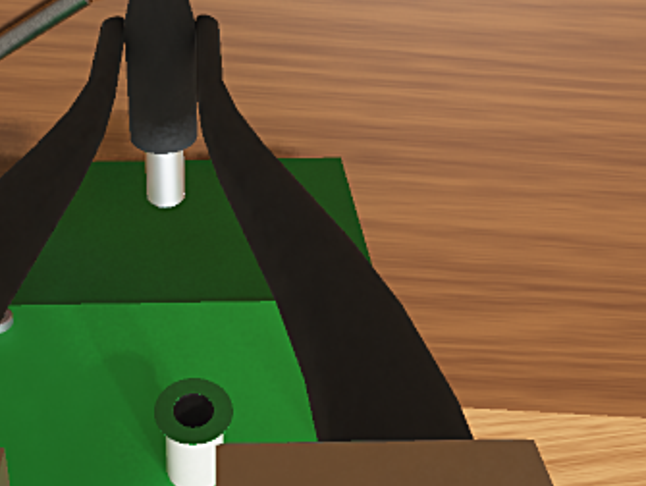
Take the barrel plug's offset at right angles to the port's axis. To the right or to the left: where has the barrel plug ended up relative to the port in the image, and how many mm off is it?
To the left, 3 mm
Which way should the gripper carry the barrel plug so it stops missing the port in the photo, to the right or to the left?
It should carry it to the right.
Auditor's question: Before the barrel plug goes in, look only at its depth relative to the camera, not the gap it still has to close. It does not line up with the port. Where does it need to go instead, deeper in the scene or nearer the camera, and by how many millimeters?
Nearer the camera, 8 mm
